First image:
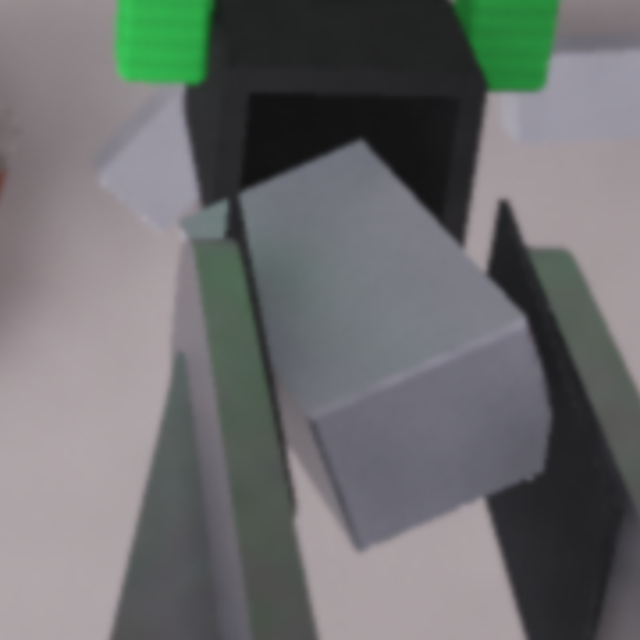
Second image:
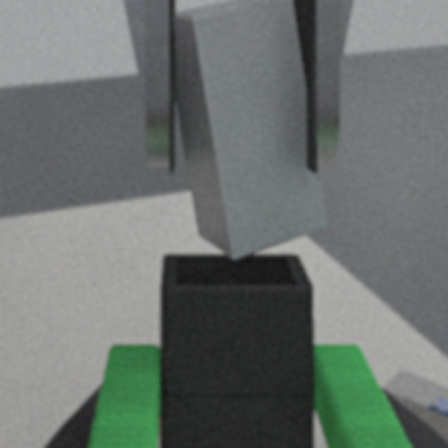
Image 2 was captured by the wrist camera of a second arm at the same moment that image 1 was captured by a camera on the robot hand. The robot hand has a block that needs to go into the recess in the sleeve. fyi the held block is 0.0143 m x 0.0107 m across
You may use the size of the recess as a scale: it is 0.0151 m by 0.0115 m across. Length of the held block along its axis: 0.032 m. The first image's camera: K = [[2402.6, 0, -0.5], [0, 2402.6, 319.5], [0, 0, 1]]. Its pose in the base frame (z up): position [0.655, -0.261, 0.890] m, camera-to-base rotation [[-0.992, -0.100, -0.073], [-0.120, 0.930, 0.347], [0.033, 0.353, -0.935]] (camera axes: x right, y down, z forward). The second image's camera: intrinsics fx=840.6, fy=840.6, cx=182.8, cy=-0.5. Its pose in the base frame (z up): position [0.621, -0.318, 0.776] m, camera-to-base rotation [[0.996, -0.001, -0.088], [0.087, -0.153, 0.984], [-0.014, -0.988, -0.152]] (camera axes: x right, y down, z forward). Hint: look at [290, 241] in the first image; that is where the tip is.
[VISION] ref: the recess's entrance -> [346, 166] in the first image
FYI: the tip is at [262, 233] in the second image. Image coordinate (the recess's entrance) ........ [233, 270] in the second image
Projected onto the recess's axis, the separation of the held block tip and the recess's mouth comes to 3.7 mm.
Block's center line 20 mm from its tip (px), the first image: [379, 358]
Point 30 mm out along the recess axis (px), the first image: [413, 382]
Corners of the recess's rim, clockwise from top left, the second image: [176, 257], [286, 257], [297, 285], [175, 285]
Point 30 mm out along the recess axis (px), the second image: [233, 42]
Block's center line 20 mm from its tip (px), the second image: [238, 91]
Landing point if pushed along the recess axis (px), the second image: [262, 261]
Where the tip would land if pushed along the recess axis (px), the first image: [284, 218]
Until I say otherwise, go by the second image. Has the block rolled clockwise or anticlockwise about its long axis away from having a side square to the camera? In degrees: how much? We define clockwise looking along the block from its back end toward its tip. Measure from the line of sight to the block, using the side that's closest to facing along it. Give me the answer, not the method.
25° anticlockwise
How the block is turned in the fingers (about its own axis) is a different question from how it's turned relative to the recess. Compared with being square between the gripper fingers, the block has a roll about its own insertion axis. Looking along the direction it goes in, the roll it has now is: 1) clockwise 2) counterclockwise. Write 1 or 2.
2
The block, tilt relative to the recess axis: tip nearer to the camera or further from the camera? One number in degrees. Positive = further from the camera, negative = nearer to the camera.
7
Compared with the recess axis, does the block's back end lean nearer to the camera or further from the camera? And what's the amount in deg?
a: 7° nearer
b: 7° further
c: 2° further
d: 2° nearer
a
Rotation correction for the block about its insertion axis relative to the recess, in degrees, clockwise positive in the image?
+23
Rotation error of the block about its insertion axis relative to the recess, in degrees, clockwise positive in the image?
-23
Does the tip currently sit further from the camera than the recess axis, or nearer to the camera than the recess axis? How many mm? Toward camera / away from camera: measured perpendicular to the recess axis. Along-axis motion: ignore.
5 mm further
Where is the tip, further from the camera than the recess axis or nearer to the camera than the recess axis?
Further
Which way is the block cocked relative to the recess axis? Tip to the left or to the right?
Right
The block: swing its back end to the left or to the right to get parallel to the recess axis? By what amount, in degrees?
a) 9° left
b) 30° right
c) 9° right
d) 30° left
c
